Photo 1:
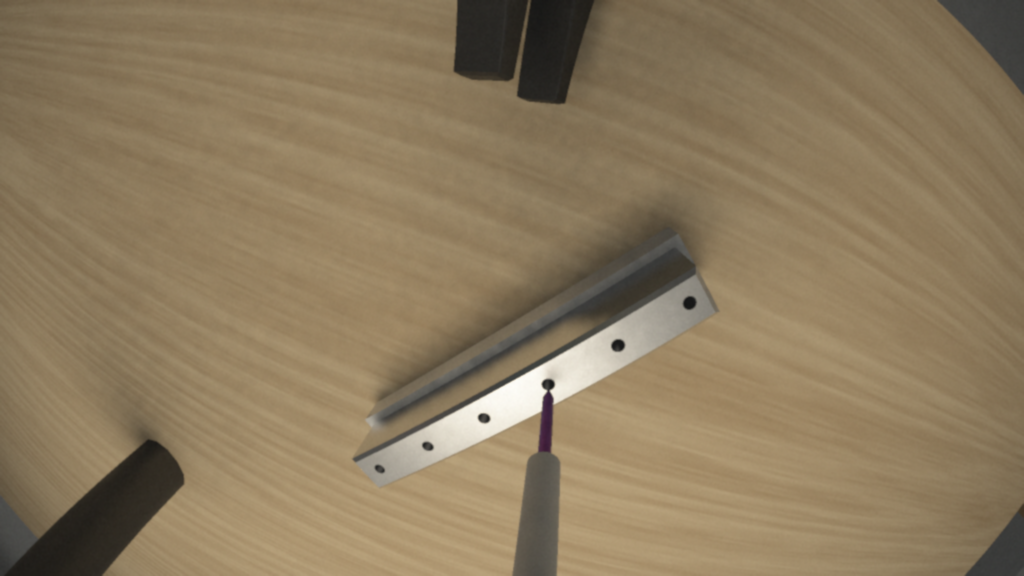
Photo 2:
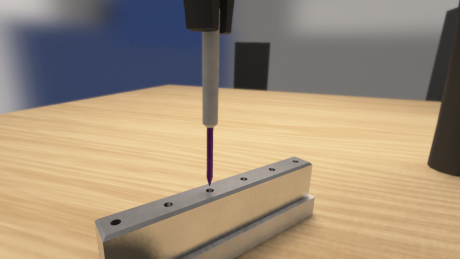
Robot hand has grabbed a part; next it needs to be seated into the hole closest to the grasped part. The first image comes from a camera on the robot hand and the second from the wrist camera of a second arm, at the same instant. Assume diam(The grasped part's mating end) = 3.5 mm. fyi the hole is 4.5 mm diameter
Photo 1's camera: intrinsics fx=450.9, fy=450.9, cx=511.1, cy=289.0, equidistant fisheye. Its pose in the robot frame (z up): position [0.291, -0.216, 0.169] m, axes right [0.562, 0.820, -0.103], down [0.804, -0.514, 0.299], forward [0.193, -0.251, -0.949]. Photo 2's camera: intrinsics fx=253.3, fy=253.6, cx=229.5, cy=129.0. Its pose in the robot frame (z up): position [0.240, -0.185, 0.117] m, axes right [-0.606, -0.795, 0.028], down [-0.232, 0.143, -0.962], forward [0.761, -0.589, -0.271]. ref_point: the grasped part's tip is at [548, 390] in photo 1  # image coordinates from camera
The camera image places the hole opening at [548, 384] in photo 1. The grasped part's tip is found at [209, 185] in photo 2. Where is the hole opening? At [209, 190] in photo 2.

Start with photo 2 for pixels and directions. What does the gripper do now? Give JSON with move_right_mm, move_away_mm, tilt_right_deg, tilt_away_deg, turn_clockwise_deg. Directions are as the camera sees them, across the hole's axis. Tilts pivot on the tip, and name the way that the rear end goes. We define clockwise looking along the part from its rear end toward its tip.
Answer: {"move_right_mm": 0.2, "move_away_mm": -0.4, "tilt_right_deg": 0, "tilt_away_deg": 0, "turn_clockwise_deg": 0}
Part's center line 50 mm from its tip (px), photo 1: [540, 501]
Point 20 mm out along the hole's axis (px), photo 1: [546, 419]
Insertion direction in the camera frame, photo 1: [0.10, -0.30, 0.95]
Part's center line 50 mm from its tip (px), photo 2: [210, 98]
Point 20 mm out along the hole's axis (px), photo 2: [210, 157]
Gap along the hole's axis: 3 mm
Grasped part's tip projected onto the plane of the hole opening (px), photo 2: [209, 190]
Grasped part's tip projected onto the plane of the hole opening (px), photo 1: [549, 385]
